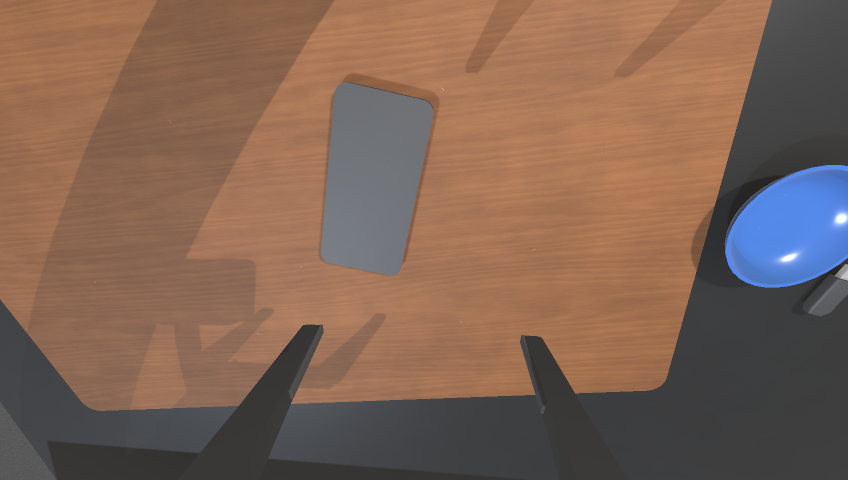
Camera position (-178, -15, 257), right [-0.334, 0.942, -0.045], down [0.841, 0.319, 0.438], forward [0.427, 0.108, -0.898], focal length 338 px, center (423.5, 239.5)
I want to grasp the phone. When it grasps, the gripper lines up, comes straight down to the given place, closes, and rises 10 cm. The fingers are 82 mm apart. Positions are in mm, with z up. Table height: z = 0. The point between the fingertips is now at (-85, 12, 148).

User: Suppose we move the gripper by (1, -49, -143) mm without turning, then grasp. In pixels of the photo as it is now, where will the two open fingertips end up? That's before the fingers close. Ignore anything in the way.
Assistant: (319, 188) and (423, 192)

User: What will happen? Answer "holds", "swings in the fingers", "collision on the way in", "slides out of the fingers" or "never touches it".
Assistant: holds

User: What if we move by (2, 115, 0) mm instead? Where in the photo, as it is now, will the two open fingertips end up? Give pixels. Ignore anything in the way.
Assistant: (566, 403) and (750, 414)

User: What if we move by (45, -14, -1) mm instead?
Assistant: (275, 387) and (448, 397)
